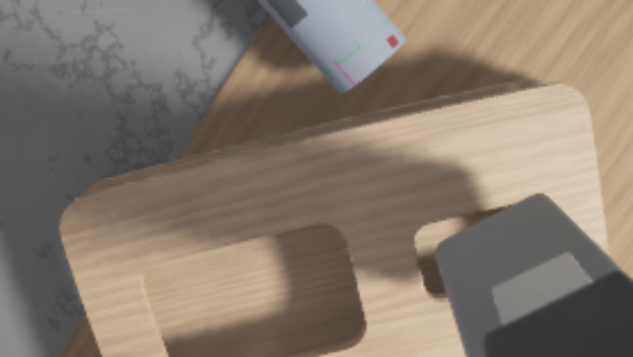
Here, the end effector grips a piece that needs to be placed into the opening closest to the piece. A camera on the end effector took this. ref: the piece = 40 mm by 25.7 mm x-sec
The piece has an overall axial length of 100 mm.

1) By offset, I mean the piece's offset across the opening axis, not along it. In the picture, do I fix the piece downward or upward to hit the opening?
Fix it downward in the picture.
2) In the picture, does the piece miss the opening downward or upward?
It misses upward in the picture.
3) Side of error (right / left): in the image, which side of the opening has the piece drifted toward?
Right
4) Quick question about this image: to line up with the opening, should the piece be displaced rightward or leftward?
It should be displaced leftward.
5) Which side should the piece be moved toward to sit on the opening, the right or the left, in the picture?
left
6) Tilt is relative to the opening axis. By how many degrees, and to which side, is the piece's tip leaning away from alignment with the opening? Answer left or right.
6 degrees, right
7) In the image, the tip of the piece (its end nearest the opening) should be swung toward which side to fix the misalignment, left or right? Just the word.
left
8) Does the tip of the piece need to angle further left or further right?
Further left
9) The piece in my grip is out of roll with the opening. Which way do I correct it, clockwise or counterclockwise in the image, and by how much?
Clockwise, by 16°.
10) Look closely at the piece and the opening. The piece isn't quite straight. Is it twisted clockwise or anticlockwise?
anticlockwise
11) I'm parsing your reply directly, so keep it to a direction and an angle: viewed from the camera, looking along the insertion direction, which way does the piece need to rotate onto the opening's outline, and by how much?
clockwise 16°
